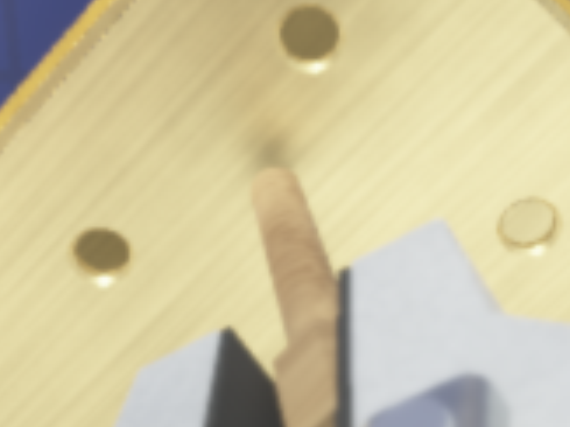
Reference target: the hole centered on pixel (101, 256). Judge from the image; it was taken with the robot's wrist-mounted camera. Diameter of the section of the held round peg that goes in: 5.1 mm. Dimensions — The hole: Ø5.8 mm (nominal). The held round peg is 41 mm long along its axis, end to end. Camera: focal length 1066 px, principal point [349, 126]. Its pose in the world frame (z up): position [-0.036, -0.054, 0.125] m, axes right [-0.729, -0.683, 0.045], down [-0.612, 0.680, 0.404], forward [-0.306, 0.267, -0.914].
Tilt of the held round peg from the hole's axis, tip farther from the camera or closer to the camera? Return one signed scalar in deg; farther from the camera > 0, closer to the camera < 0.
6
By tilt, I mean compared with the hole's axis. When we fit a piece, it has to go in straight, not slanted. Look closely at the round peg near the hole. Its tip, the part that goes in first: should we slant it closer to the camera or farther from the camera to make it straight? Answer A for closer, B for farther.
A
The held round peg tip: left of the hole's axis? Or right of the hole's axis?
Right
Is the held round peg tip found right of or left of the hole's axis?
Right
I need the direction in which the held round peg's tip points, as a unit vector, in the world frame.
[0.06, 0.14, -0.99]
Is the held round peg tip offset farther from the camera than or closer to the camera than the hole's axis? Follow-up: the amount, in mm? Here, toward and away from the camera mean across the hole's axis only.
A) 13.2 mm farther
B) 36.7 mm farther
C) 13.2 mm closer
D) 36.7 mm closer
C
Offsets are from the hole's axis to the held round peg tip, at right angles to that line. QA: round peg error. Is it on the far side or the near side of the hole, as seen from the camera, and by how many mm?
Near side, 13.2 mm
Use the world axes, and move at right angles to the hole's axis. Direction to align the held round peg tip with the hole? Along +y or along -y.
+y
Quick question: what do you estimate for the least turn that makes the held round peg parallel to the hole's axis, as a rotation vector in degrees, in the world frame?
[-8, 3, 0]
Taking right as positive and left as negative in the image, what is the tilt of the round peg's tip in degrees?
-7°
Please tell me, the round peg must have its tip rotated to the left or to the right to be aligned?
To the right.
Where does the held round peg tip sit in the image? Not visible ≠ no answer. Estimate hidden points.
[275, 191]
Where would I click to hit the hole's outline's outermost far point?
[97, 279]
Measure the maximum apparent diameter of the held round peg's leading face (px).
52
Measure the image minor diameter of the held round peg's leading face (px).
47
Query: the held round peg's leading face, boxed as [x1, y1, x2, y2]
[250, 167, 301, 214]
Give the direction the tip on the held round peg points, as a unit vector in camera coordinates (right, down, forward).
[-0.19, -0.34, 0.92]
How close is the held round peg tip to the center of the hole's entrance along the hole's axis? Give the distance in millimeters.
3.9 mm
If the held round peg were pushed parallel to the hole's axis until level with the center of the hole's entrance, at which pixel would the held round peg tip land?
[276, 173]
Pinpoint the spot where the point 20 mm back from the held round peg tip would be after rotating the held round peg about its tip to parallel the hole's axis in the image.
[271, 304]
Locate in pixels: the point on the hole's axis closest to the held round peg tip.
[94, 275]
